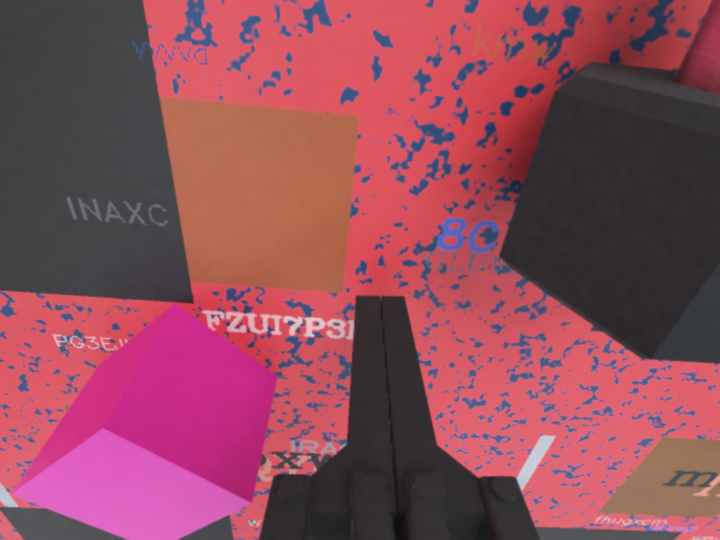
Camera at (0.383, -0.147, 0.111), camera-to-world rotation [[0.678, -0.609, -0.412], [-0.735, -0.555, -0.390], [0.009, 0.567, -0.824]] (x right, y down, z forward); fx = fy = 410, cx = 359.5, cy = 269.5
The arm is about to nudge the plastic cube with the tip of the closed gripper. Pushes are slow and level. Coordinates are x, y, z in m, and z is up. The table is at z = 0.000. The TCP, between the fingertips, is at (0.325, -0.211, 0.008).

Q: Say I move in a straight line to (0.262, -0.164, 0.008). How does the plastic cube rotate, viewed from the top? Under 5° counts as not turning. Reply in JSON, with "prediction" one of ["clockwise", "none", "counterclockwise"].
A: {"prediction": "counterclockwise"}
